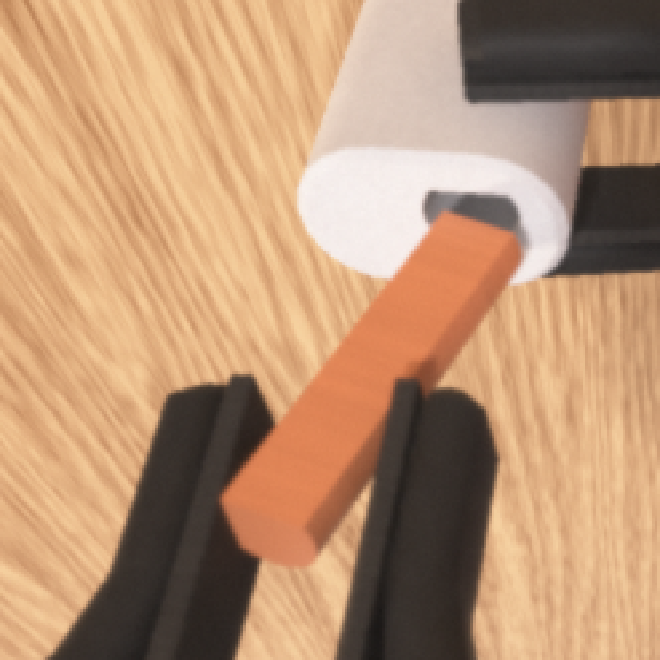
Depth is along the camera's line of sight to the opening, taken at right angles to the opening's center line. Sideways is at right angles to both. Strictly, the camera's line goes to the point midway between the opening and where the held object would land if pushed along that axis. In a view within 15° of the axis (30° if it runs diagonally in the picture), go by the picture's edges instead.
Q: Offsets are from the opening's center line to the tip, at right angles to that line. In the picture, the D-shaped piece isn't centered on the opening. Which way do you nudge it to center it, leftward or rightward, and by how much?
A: Leftward, 1.2 mm
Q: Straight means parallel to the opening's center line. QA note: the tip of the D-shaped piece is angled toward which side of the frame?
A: Right
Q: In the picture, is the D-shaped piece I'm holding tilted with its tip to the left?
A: No
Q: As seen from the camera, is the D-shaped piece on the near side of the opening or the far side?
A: far
